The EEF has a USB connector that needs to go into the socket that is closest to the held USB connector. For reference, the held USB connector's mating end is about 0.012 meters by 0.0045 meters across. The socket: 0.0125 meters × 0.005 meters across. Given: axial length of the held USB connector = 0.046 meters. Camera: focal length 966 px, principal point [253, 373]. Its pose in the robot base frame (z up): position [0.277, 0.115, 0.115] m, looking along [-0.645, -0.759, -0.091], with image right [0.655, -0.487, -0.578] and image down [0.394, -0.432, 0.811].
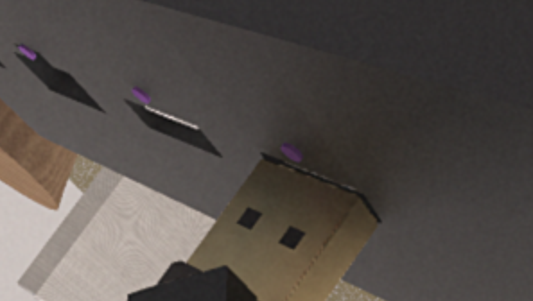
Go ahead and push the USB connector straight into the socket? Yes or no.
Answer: Yes. It's lined up and straight, so push it straight in.

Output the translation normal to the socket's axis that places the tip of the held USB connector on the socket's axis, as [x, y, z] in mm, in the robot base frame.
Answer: [0.0, 0.1, 0.0]

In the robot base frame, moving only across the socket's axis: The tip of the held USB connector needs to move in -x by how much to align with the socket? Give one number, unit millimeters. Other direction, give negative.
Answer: 0.0

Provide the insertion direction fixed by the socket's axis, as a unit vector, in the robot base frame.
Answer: [0.00, 0.00, -1.00]

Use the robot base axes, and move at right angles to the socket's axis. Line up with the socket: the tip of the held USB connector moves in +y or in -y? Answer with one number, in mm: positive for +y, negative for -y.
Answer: 0.1

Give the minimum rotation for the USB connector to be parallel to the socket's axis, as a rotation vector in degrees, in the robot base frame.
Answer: [0, 0, 0]
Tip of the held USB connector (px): [319, 189]
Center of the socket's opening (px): [319, 187]
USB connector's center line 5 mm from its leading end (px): [286, 235]
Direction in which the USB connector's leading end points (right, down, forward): [0.57, -0.81, 0.09]
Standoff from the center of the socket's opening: 0.2 mm
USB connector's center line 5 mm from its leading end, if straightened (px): [286, 235]
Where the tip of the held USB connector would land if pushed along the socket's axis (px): [320, 188]
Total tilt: 0°
